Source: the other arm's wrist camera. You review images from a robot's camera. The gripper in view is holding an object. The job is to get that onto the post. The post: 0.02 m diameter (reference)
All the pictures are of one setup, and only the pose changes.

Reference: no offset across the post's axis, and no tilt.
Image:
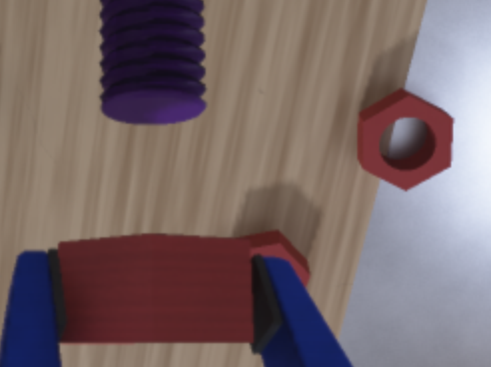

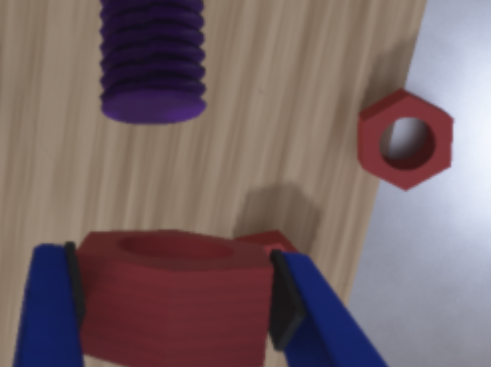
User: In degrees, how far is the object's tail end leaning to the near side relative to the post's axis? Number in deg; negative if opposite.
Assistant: -18
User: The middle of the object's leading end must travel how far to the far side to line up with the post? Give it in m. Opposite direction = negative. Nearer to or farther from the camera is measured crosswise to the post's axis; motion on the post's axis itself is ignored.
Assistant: 0.0046
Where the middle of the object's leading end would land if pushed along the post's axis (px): [171, 104]

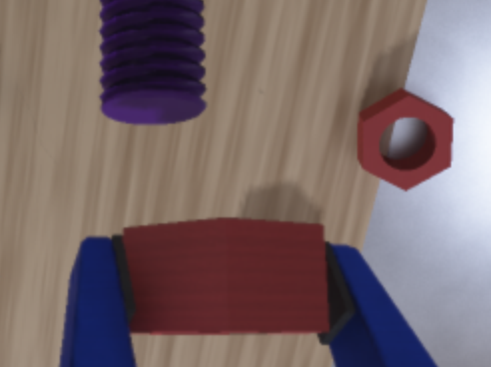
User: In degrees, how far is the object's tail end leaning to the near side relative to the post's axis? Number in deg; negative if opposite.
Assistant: 0
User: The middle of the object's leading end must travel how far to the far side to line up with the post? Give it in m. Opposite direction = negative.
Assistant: 0.0047
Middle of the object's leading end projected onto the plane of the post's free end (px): [216, 102]

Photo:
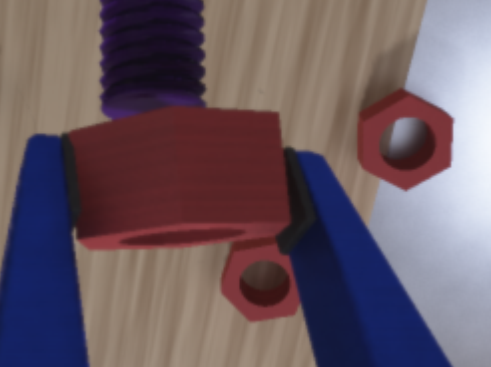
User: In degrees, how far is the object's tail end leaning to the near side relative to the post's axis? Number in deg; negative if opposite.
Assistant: -1
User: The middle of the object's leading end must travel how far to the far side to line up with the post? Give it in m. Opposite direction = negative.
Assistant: 0.0149
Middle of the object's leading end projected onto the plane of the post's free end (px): [172, 86]

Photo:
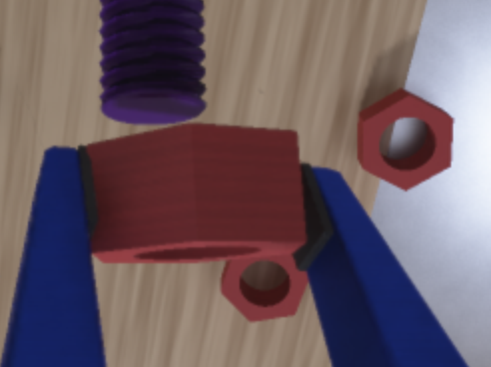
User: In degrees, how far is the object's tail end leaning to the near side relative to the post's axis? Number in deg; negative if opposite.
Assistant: -1
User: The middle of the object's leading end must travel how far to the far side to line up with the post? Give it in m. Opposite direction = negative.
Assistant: 0.0143
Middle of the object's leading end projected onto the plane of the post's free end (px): [189, 86]
